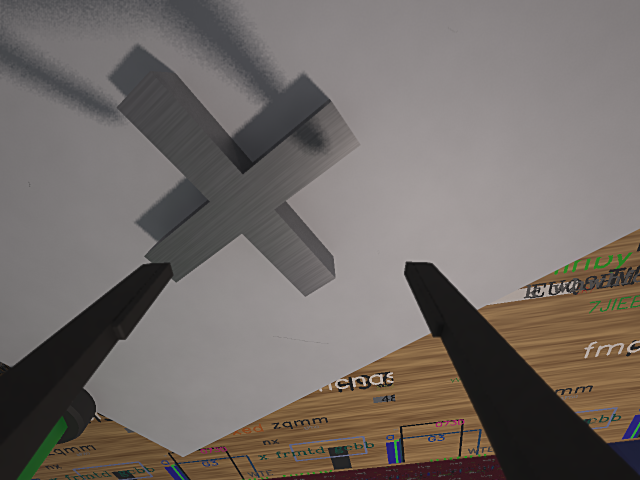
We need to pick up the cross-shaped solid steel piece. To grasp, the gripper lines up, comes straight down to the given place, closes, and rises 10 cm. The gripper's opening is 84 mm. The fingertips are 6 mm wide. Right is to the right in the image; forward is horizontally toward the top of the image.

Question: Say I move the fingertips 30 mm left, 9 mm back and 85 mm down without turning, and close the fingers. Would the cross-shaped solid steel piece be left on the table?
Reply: No

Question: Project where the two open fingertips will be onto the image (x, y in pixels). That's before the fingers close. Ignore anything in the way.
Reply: (187, 205) and (320, 205)

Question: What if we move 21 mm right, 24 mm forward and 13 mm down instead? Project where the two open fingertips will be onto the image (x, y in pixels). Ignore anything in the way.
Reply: (229, 191) and (460, 191)

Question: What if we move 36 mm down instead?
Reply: (206, 225) and (384, 224)

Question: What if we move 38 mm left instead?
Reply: (67, 269) and (300, 268)

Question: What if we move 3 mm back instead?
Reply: (174, 274) and (403, 273)

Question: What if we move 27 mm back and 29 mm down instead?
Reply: (211, 280) and (381, 279)

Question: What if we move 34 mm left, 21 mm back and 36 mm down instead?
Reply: (145, 264) and (312, 263)

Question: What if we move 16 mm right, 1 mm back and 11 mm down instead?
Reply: (225, 254) and (436, 253)
